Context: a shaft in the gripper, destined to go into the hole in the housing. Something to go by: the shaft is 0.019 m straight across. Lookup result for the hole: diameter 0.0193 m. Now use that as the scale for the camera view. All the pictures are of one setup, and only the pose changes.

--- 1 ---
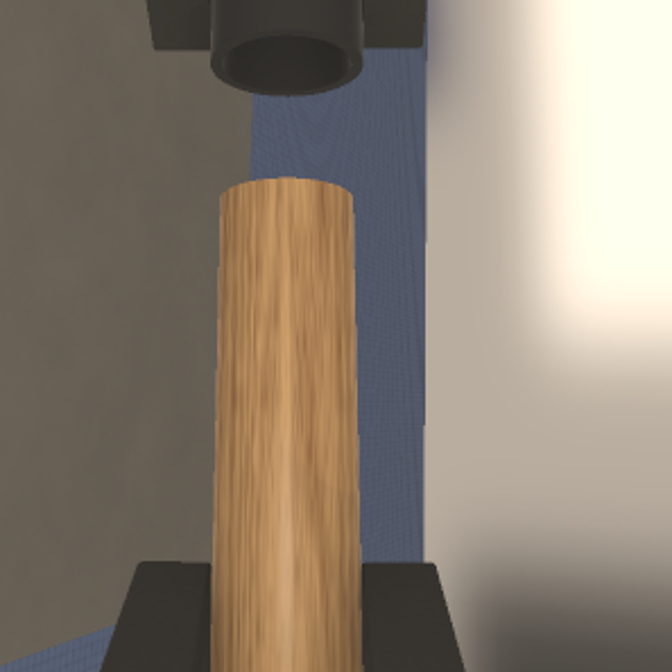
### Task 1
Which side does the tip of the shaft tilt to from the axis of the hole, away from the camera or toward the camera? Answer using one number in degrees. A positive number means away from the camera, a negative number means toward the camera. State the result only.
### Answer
0
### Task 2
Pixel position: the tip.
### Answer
[286, 200]
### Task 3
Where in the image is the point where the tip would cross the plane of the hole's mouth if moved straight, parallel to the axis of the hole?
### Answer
[286, 65]
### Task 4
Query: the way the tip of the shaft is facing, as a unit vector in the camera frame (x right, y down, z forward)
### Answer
[0.00, -0.94, 0.33]
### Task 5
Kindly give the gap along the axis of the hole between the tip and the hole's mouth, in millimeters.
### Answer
21 mm

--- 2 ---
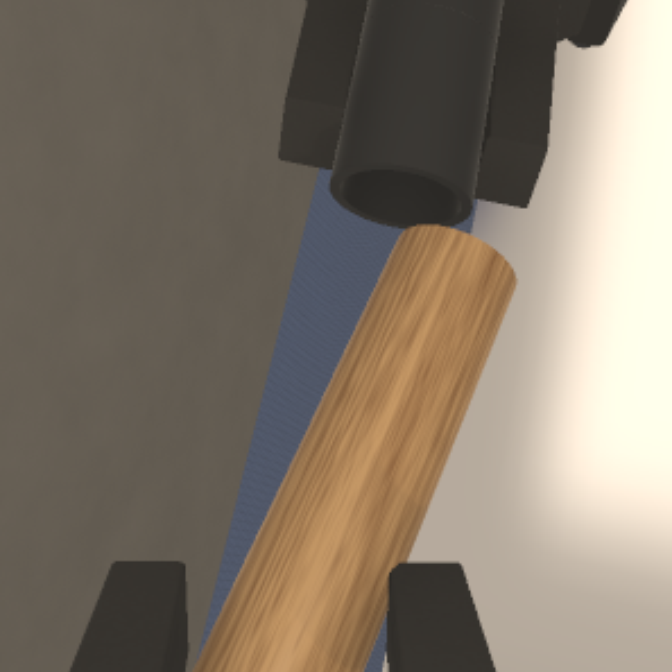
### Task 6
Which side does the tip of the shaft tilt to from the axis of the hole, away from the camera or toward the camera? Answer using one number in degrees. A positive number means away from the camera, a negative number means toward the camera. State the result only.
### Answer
8
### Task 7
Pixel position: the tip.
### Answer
[455, 264]
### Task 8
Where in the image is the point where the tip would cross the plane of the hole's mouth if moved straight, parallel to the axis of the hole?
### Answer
[465, 202]
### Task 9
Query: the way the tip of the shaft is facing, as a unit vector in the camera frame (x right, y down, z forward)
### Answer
[0.43, -0.76, 0.49]
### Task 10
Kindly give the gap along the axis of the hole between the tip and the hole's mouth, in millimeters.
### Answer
11 mm

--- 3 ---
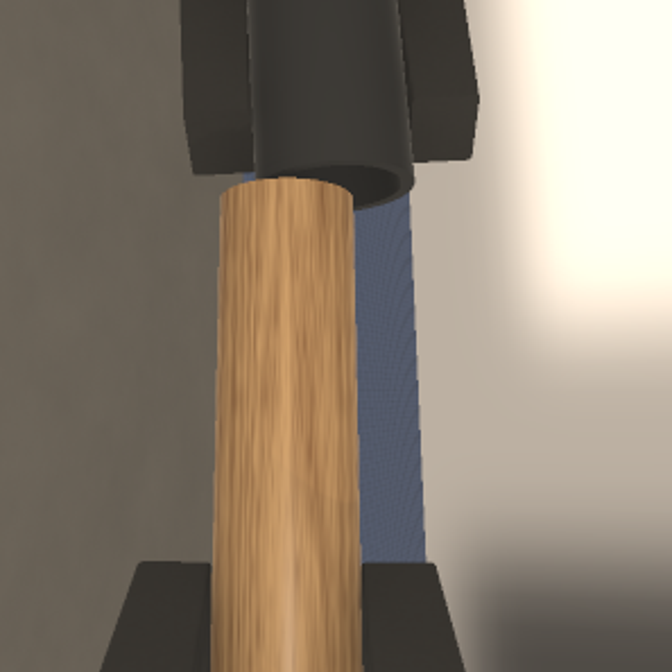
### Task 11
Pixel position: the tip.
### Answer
[286, 200]
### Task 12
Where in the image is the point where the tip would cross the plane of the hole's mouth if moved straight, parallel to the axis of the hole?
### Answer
[286, 190]
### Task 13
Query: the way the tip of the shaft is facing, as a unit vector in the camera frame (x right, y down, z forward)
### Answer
[0.00, -0.94, 0.33]
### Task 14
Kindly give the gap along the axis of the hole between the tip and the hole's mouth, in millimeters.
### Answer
1 mm

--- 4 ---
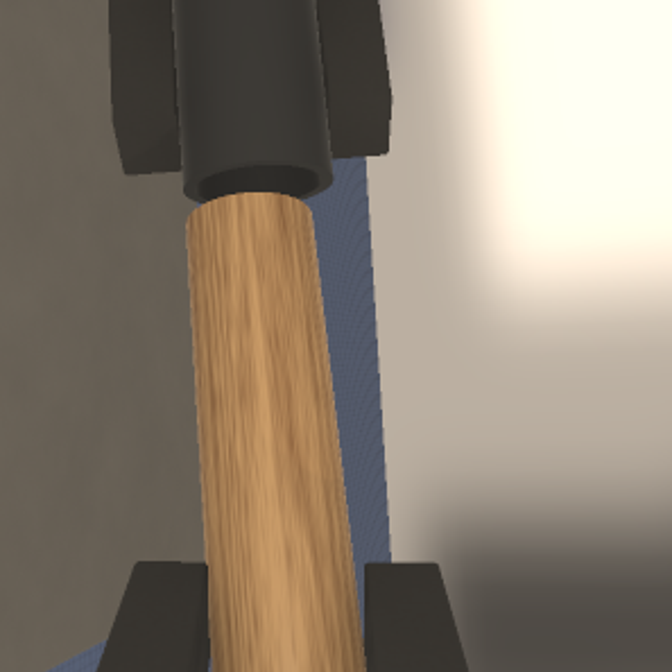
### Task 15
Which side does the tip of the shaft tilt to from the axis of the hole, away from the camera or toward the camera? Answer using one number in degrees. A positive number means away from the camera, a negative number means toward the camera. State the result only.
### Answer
10
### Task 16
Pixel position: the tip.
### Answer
[249, 221]
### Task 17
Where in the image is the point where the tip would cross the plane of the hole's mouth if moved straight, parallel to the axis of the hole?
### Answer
[246, 186]
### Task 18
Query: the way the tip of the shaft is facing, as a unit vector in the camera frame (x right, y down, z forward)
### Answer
[-0.09, -0.88, 0.46]
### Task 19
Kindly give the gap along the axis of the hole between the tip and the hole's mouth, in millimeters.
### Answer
6 mm

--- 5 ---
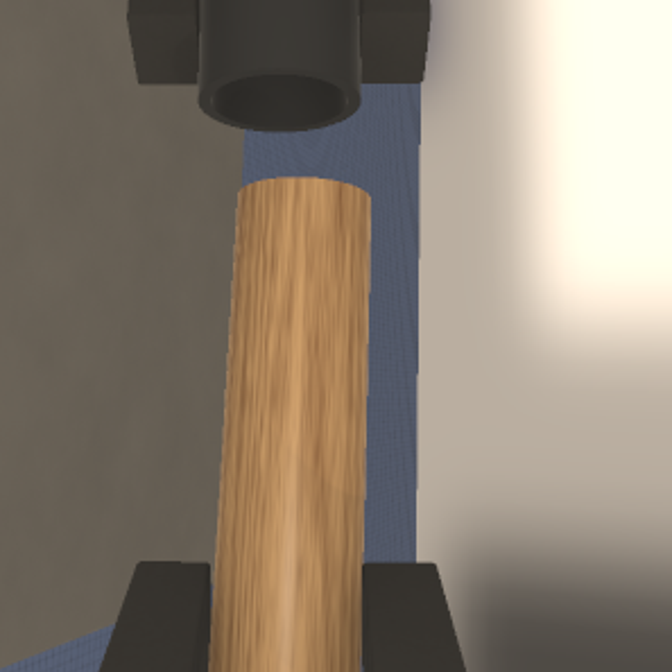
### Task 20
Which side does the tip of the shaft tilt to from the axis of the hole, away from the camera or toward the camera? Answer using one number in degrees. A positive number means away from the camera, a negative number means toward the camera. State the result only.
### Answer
0
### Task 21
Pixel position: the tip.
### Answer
[304, 198]
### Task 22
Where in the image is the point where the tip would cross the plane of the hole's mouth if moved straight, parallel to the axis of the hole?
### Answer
[303, 118]
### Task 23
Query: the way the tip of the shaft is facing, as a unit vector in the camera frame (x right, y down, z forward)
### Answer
[0.05, -0.95, 0.31]
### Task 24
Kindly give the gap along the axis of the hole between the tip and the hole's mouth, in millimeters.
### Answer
12 mm

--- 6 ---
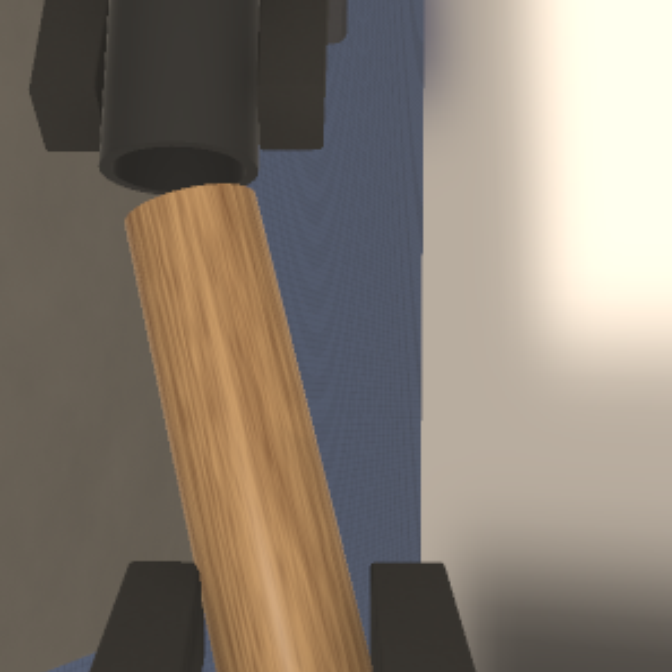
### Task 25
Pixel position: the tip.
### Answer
[190, 210]
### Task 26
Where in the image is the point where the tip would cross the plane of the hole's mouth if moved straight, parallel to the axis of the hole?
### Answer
[191, 170]
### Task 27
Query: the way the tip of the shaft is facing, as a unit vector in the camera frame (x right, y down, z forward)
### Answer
[-0.24, -0.92, 0.31]
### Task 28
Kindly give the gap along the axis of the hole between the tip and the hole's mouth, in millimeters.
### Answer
6 mm

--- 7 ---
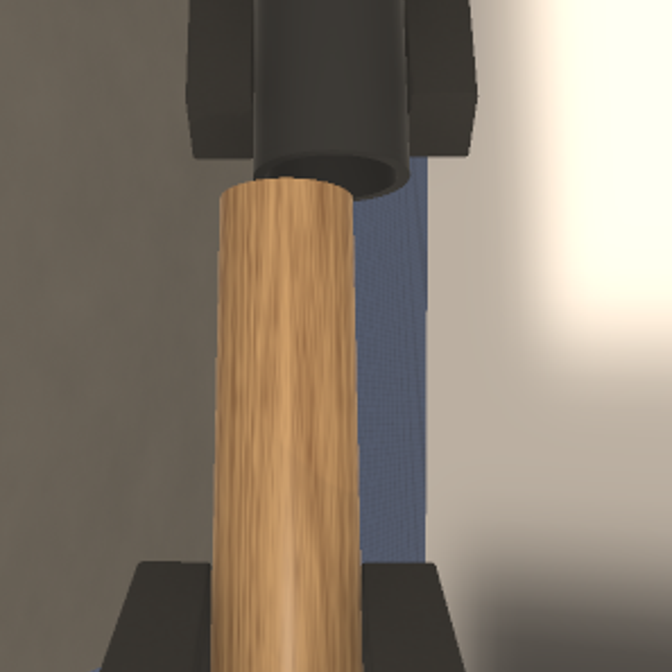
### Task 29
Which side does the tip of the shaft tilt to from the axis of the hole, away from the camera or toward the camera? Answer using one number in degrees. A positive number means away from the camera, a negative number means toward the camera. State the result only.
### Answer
0
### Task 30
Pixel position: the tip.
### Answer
[286, 200]
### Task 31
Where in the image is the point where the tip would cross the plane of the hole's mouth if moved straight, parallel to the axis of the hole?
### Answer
[286, 173]
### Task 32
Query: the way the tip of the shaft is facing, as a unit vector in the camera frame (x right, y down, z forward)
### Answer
[0.00, -0.94, 0.33]
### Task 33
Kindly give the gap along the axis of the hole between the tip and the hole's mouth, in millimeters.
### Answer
4 mm

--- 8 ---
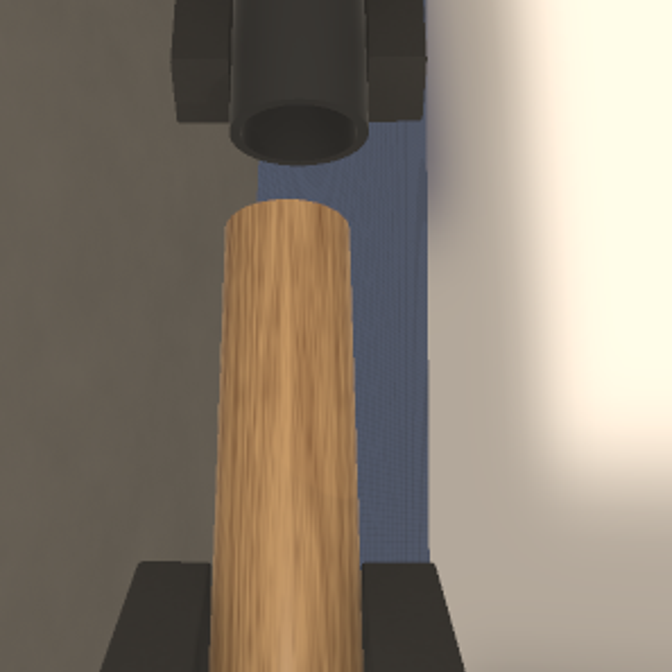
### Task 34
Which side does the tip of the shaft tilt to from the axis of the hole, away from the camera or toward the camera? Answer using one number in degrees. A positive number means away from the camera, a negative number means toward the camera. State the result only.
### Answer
6
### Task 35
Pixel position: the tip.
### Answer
[287, 231]
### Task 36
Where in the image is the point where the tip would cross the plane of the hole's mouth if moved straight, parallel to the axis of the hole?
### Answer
[287, 121]
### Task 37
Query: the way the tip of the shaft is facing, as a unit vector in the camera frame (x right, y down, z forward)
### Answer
[0.01, -0.85, 0.52]
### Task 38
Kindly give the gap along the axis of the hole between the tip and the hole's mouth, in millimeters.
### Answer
19 mm
